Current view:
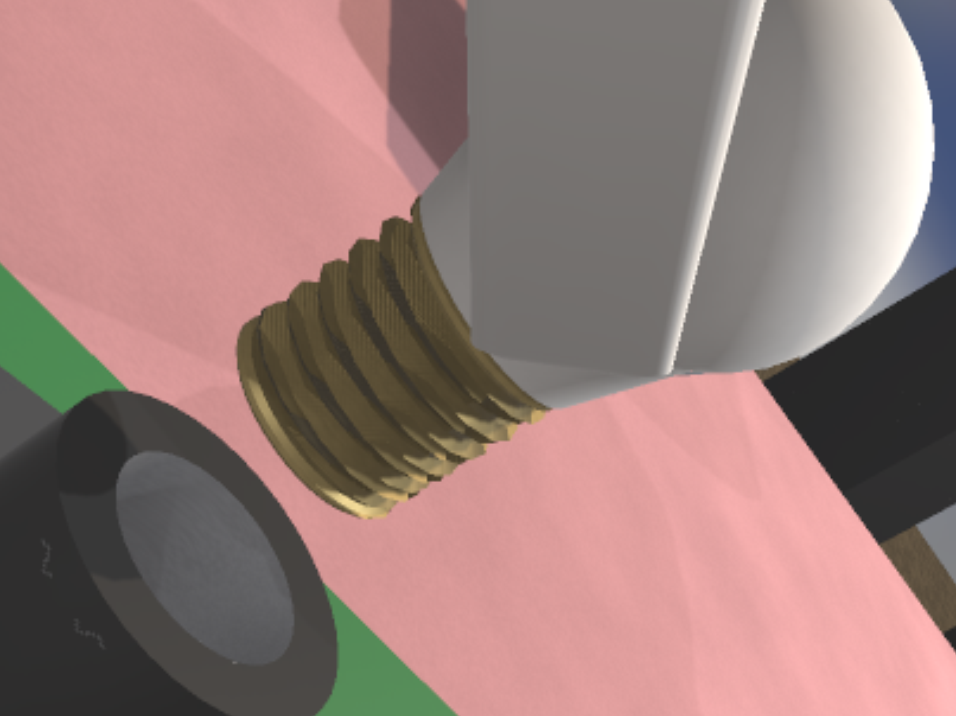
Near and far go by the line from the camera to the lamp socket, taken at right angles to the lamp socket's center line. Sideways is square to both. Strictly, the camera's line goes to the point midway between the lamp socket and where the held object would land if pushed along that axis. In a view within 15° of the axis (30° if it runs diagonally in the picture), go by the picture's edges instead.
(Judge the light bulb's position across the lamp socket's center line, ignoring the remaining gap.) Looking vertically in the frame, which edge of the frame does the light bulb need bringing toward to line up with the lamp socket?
The bottom edge

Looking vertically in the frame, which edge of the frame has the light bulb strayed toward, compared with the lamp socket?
The top edge

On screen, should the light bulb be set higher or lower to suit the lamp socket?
lower
